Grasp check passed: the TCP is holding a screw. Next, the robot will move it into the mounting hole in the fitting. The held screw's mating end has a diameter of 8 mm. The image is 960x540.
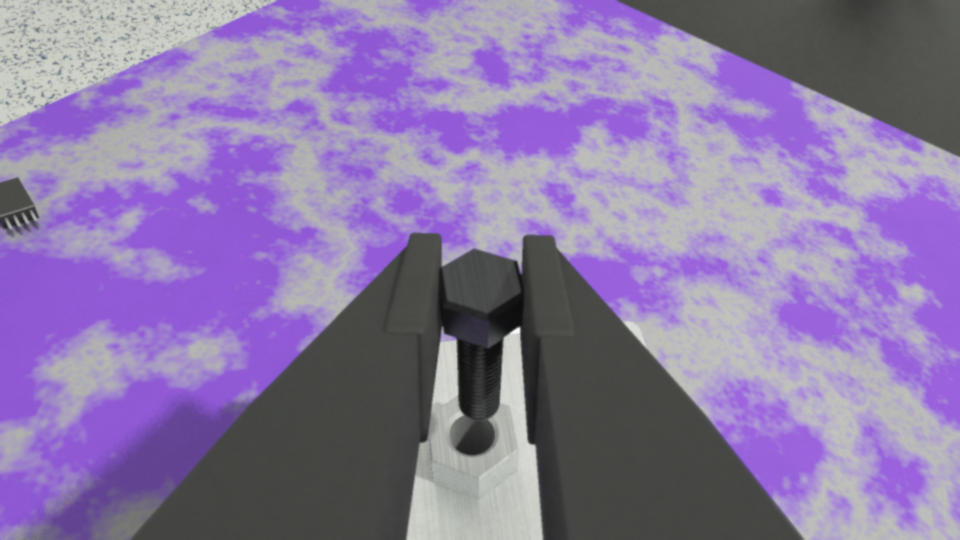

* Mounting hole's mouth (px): [472, 432]
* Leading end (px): [479, 403]
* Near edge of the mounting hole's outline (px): [471, 453]
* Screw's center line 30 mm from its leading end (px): [480, 304]
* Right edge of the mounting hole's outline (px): [495, 432]
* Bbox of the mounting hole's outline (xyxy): [449, 411, 495, 453]
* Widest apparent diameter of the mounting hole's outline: 46 px
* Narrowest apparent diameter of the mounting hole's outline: 41 px
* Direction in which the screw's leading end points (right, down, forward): [-0.01, 0.65, 0.76]
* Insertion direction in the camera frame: [-0.01, 0.65, 0.76]
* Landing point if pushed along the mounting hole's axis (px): [478, 446]
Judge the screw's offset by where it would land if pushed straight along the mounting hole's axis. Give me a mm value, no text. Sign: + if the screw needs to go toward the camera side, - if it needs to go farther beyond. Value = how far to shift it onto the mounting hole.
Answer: -3.2
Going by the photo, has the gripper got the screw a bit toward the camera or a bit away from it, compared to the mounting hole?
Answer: A bit toward the camera, 3.2 mm.
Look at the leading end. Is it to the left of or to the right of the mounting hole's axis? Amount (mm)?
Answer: Right, 1.4 mm
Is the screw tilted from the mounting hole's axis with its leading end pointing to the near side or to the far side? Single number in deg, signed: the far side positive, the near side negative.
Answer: 0
